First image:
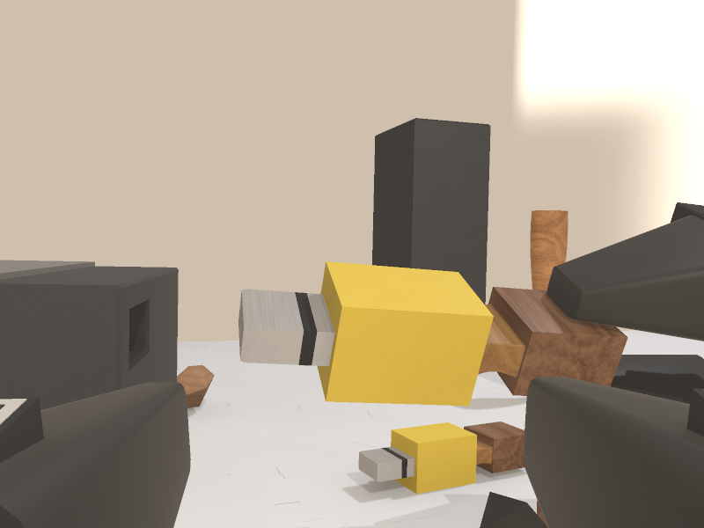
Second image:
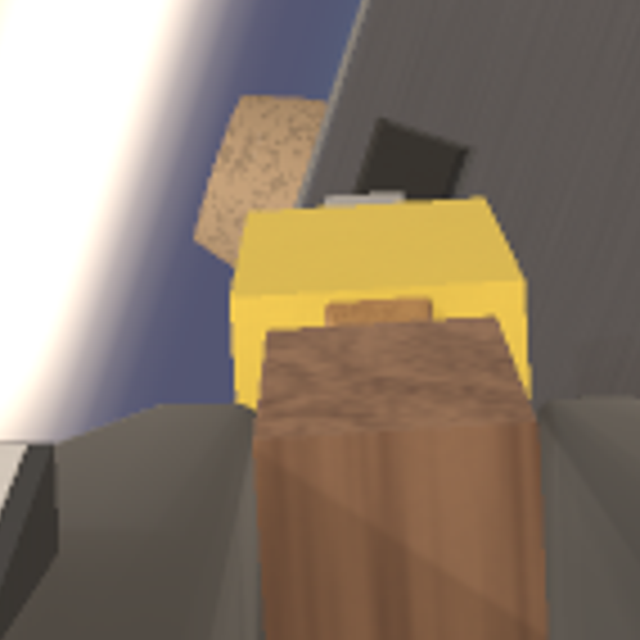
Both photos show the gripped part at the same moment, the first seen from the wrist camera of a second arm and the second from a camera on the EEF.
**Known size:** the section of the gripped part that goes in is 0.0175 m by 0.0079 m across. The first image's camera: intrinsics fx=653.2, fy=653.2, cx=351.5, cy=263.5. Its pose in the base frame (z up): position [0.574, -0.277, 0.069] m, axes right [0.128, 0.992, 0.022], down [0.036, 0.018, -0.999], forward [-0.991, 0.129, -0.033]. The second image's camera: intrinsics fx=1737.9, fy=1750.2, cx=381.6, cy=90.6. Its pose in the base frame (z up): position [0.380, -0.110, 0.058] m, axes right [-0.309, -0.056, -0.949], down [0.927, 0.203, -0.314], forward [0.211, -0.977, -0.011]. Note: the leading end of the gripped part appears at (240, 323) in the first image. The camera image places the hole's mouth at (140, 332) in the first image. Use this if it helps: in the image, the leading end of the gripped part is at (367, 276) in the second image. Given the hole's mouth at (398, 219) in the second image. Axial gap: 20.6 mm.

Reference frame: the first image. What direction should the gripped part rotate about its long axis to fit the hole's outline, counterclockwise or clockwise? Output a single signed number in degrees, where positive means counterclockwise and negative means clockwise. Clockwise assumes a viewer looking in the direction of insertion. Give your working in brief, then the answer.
Across its tip, its midline runs from (239, 339) to (242, 307)
Matched to the hole, that would run from (239, 341) to (242, 305)
So it's rolled about 21° counterclockwise
Final answer: -21
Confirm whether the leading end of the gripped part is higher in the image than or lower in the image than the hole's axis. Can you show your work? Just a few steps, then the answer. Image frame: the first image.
Tip at (240, 323), hole at (140, 332)
Gap along the axis ≈ 20.6 mm
Pushed straight in, it lands at (139, 323)
Its miss has a component of 9.1 px up in the image
Scale that way ≈ 4.88 px/mm
Offset = 9.1 / 4.88 = 1.9 mm
Final answer: Higher
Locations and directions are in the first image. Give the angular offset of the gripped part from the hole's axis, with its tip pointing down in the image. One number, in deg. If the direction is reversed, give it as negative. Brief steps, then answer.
Tip at (240, 323)
50 mm back along its center line: (463, 336)
If it were straight, that would be at (472, 325)
The difference has a component of 11.2 px down in the image
At about 4.51 px/mm, that's 11.2 / 4.51 = 2.5 mm
Its back end leans asin(2.5 / 50) = 3° that way, so its tip points up in the image
Final answer: -3
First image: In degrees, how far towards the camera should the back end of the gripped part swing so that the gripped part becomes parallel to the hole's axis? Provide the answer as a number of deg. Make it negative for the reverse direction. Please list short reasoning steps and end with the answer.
Tip at (240, 323)
50 mm back along its center line: (463, 336)
If it were straight, that would be at (472, 325)
The difference has a component of 7.2 px away from the camera
At about 1.37 px/mm, that's 7.2 / 1.37 = 5.3 mm
Its back end leans asin(5.3 / 50) = 6° that way, so its tip points towards the camera
Final answer: 6
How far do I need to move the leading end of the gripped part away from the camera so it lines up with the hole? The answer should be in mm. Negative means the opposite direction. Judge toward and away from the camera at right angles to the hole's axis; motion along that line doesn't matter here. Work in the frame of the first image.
1.2
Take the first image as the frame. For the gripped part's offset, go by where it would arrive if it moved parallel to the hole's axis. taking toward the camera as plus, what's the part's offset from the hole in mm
+1.2 mm
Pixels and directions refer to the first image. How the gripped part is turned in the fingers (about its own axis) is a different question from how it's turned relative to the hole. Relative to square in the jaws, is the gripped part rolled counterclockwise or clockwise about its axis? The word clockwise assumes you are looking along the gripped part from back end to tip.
Counterclockwise
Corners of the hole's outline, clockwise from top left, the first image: (130, 312), (149, 302), (148, 349), (129, 366)
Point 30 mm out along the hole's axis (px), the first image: (285, 333)
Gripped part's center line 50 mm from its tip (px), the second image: (385, 433)
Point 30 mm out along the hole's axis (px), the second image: (383, 303)
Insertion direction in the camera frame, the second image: [0.06, -0.20, 0.98]
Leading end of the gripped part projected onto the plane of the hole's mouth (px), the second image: (379, 221)
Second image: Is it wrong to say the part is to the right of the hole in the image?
Yes
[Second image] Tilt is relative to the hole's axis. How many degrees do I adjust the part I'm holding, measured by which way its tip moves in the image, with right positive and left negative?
4°
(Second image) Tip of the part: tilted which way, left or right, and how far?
4° to the left
